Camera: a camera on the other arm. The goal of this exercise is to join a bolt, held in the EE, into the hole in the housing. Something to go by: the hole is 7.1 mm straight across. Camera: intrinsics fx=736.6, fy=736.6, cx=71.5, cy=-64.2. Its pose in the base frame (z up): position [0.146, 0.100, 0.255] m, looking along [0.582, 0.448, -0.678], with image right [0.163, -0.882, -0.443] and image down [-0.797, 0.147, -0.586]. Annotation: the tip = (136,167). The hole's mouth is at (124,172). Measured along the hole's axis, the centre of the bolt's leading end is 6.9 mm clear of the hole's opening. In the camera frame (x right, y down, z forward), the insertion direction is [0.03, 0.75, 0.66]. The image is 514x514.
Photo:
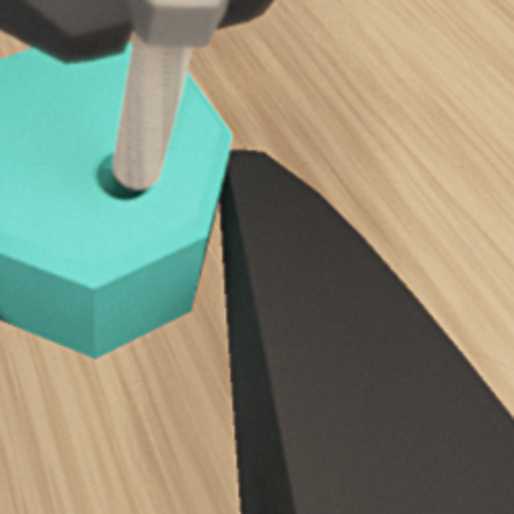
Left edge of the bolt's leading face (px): (112,164)
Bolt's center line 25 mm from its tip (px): (166,22)
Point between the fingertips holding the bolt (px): (177,31)
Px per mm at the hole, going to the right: 7.8
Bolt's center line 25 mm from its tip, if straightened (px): (145,27)
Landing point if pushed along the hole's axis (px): (134,197)

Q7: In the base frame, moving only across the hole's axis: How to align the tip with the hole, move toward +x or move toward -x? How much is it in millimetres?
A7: +x, 3.2 mm

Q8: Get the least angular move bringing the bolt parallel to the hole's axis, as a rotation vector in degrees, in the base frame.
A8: [-4, -2, 0]

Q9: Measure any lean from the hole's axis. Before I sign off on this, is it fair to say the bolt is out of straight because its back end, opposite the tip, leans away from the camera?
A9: Yes

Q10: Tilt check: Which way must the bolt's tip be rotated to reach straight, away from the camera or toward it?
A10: The tip must be rotated 2° away from the camera.

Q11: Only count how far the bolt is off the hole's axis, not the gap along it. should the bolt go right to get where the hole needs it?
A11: no

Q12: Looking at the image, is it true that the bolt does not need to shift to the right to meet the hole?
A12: Yes

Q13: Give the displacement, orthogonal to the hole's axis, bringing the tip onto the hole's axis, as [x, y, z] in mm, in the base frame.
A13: [3.2, 1.8, 0.1]

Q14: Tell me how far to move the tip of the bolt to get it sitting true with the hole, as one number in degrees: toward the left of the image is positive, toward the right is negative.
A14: -5°

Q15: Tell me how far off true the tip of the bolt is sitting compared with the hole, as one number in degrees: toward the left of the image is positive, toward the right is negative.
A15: 5°

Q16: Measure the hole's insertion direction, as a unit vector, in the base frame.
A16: [-0.21, 0.39, -0.90]

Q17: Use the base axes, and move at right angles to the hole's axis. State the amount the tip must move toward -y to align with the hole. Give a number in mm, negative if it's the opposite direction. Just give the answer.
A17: -1.8

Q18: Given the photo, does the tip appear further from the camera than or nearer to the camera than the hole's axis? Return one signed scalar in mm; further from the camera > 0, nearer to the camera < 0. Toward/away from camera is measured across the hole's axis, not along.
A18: -3.4

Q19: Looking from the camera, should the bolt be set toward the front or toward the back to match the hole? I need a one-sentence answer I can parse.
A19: It should be set toward the back.
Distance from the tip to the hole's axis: 3.7 mm
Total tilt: 5°
